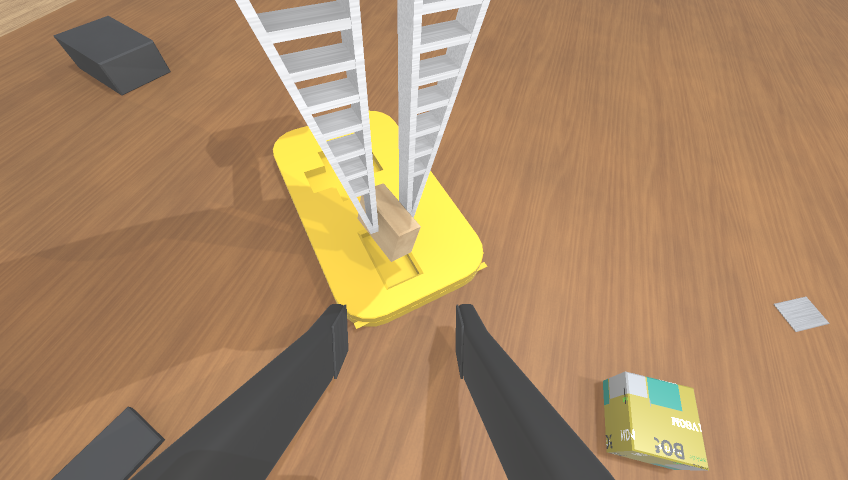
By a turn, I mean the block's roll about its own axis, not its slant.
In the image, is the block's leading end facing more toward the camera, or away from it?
Away
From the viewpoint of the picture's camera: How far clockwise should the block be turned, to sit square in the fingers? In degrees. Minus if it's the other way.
9
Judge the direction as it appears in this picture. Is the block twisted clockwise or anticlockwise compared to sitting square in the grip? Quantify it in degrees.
Anticlockwise, 9°
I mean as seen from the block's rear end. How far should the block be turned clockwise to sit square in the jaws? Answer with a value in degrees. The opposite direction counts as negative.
9
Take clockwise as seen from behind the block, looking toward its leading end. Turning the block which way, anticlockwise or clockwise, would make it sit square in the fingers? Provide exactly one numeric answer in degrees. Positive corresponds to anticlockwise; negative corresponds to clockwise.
-9
